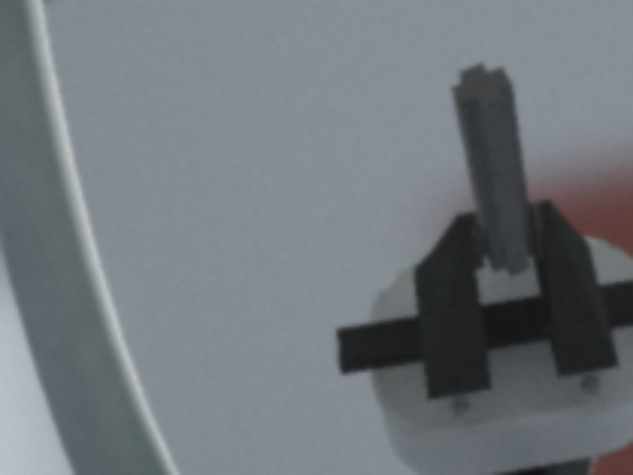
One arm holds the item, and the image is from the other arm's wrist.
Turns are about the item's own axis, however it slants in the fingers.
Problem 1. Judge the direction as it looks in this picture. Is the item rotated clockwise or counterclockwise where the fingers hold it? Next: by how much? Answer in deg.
counterclockwise, 16.3°
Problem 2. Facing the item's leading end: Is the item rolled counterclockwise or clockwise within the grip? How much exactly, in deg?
counterclockwise, 16.3°
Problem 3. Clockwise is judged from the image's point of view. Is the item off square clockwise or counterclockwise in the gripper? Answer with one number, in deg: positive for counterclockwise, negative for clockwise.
16.3
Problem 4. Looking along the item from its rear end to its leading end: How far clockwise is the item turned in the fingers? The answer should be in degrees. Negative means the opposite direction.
16.3
